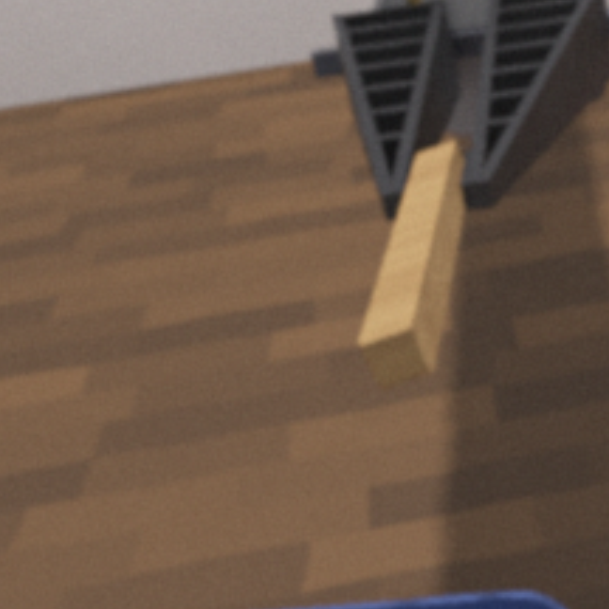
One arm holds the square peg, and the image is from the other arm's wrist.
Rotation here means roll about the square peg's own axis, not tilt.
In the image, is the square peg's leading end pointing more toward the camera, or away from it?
Toward
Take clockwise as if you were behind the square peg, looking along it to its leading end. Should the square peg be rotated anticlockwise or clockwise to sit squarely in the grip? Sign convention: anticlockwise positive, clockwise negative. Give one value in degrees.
13
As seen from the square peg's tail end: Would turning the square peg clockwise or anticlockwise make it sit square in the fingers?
Anticlockwise
